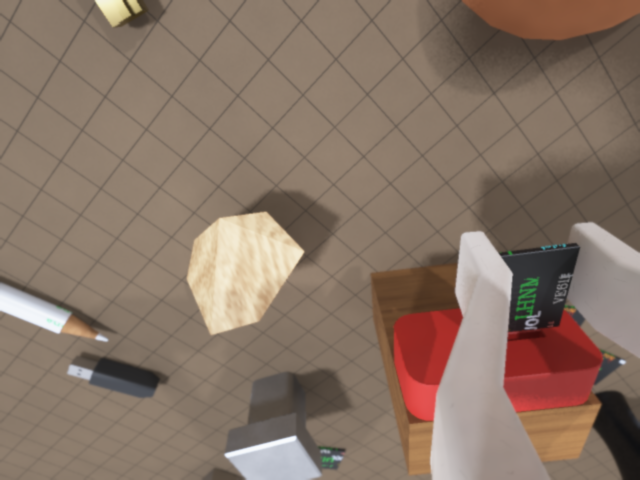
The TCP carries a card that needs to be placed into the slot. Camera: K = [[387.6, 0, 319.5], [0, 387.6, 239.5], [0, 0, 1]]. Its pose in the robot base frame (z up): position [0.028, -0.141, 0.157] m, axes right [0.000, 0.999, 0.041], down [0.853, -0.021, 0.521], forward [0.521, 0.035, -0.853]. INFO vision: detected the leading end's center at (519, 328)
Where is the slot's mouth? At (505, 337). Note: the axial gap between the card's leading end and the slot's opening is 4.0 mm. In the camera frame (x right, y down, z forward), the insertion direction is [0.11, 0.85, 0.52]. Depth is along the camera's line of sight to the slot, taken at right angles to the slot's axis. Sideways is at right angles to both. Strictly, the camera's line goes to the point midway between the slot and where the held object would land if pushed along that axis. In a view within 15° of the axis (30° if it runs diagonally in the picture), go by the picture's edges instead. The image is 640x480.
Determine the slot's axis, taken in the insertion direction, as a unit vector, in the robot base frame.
[0.99, 0.11, 0.00]
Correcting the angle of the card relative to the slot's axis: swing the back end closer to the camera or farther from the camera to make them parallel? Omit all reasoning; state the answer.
farther
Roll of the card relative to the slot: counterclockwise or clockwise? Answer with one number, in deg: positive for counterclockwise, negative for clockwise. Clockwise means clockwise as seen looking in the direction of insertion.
-2
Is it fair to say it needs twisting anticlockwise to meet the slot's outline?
Yes
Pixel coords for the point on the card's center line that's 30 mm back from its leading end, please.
(533, 255)
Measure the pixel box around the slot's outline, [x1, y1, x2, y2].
[466, 329, 545, 344]
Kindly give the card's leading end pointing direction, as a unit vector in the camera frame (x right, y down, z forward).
[0.15, 0.82, 0.55]
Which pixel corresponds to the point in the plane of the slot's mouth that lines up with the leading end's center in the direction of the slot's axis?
(517, 337)
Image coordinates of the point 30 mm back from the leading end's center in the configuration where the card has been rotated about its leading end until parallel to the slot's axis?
(535, 252)
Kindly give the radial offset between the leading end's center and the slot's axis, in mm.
3.6 mm
